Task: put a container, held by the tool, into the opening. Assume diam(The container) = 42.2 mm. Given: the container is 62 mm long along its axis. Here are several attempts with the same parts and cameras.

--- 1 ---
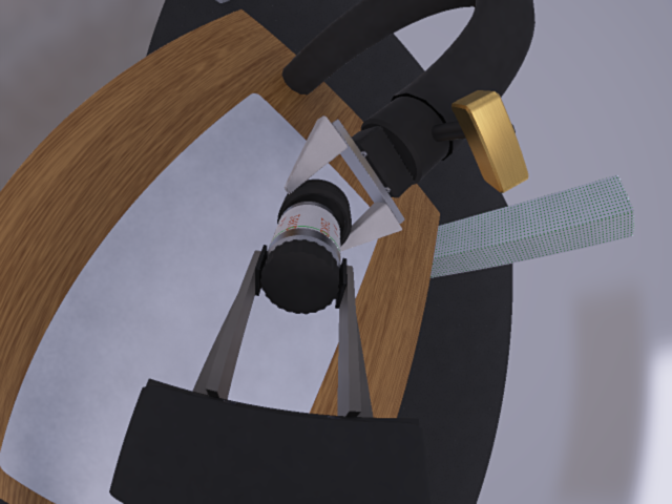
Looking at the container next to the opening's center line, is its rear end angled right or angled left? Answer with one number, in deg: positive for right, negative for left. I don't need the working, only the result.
0
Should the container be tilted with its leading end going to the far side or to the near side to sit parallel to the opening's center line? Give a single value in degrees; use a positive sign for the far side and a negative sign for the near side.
0
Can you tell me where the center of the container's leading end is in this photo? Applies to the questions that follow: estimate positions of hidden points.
(309, 229)
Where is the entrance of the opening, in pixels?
(314, 224)
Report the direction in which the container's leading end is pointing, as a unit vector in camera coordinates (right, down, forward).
[0.00, -0.52, 0.85]

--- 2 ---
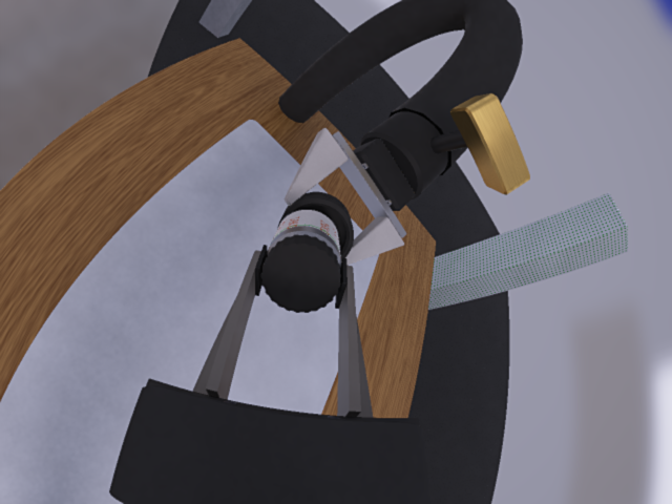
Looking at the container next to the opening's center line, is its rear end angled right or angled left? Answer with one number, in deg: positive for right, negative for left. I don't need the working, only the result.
0
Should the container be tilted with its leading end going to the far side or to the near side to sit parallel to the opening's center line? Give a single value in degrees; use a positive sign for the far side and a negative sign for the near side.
0
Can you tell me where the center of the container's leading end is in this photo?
(307, 236)
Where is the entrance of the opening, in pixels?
(315, 236)
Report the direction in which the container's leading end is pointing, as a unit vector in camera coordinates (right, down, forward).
[-0.03, -0.40, 0.92]

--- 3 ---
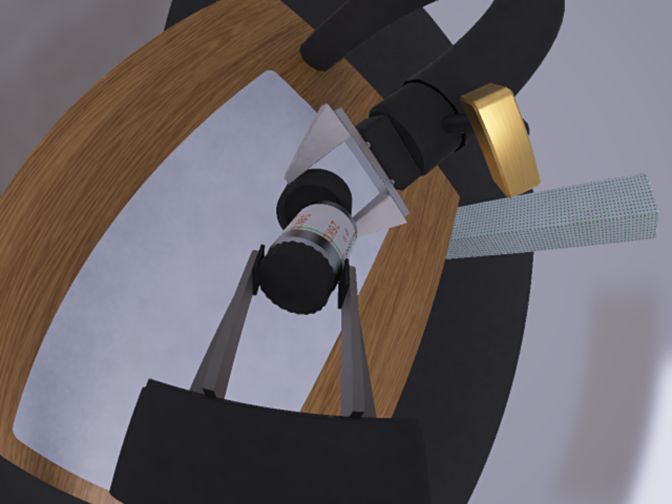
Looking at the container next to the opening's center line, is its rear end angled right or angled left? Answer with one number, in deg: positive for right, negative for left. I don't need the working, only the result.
-11
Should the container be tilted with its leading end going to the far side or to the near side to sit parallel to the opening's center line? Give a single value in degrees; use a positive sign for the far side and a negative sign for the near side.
0
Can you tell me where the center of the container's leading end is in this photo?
(327, 228)
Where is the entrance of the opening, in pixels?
(313, 215)
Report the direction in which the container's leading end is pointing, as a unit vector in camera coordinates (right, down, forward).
[0.27, -0.54, 0.80]

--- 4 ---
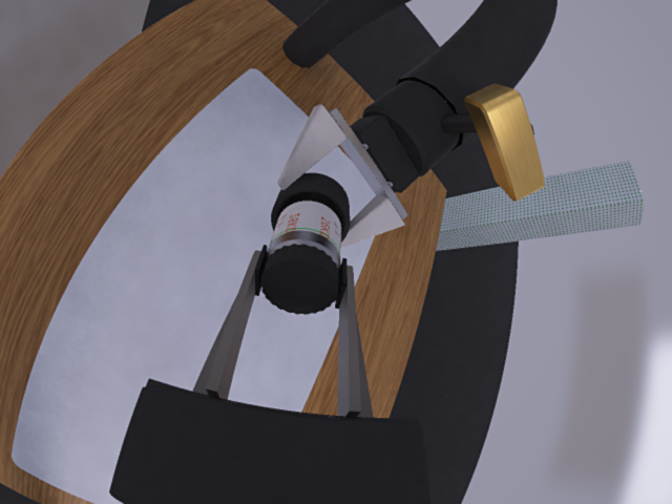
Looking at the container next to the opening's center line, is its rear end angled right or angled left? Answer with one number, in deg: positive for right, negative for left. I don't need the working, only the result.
0
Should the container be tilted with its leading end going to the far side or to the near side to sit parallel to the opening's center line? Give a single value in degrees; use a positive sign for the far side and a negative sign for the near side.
0
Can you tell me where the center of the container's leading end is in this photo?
(309, 223)
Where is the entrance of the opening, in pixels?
(310, 222)
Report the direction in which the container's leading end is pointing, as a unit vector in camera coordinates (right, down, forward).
[0.02, -0.62, 0.79]

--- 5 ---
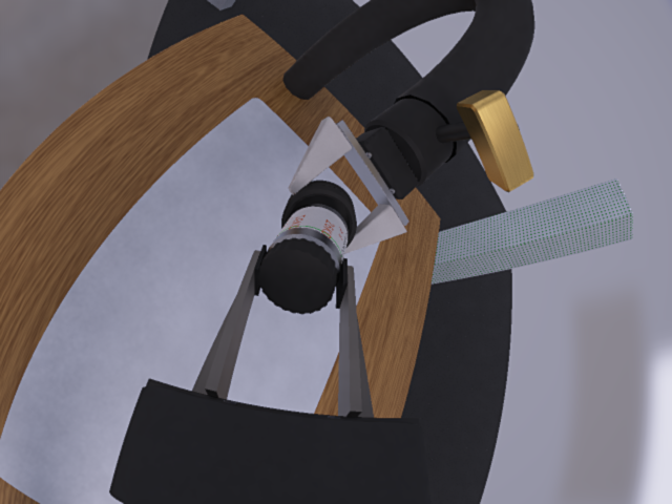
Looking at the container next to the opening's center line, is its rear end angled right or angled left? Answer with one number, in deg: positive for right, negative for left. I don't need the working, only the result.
-8
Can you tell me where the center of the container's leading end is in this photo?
(318, 231)
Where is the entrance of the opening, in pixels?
(318, 225)
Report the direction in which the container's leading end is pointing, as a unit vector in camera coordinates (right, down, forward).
[0.13, -0.48, 0.87]

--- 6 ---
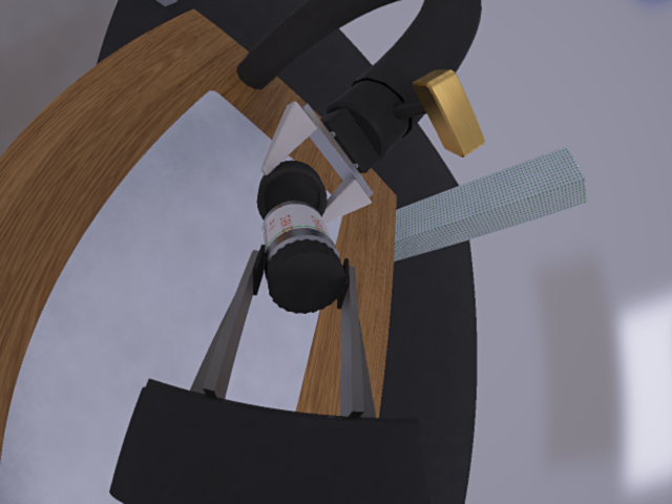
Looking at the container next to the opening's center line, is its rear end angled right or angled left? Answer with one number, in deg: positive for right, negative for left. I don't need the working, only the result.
+3
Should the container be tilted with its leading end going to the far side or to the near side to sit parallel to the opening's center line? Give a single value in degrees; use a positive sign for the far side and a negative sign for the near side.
+1
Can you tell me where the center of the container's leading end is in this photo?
(292, 228)
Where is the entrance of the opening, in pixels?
(292, 201)
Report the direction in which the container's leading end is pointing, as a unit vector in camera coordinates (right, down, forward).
[-0.25, -0.53, 0.81]

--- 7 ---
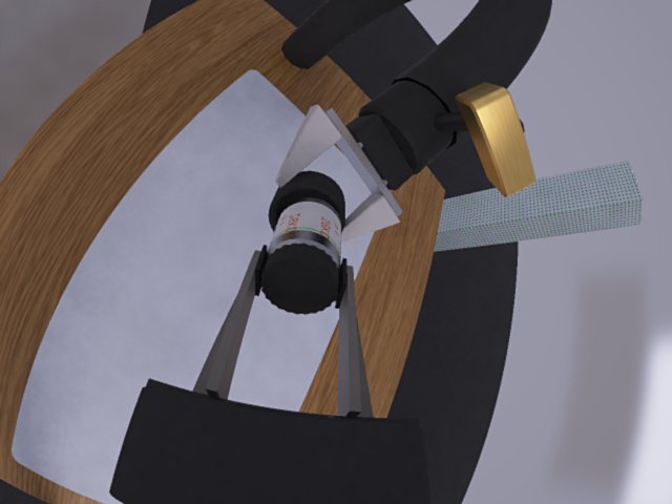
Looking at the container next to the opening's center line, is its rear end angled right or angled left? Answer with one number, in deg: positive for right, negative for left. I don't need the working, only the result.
0
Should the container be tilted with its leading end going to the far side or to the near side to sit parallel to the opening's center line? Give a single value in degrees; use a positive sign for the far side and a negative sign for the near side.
-1
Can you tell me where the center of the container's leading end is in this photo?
(310, 224)
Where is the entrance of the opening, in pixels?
(306, 219)
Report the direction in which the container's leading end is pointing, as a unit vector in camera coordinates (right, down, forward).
[0.02, -0.60, 0.80]

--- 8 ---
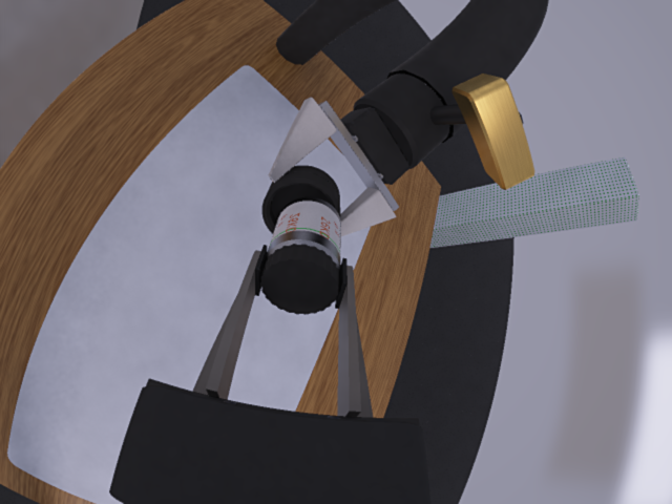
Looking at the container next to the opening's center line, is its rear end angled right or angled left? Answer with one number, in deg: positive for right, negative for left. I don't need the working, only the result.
-1
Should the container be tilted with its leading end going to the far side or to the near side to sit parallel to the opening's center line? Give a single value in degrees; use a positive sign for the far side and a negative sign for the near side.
0
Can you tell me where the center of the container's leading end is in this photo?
(309, 223)
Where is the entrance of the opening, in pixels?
(300, 214)
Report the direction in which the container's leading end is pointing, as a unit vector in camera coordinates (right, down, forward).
[0.02, -0.62, 0.79]
